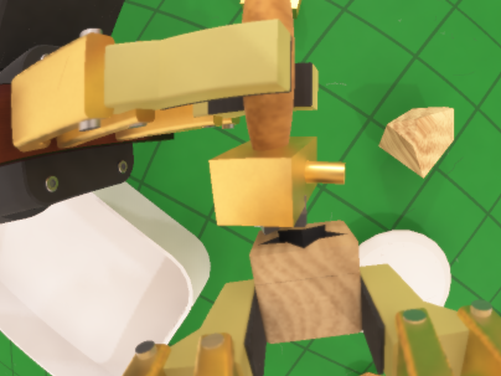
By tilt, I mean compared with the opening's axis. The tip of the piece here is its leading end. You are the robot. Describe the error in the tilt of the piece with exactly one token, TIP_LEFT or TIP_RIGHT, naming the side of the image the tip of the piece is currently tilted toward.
TIP_LEFT

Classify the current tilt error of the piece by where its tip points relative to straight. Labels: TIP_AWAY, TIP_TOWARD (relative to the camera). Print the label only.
TIP_AWAY

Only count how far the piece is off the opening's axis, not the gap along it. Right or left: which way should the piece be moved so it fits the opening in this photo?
right

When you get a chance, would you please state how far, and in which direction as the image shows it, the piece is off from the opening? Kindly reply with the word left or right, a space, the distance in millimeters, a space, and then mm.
left 7 mm

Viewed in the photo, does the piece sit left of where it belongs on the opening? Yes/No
Yes

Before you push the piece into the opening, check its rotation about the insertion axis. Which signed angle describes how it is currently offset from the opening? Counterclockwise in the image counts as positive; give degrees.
-13°

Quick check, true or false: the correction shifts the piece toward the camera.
True

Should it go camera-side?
Yes.

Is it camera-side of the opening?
No.
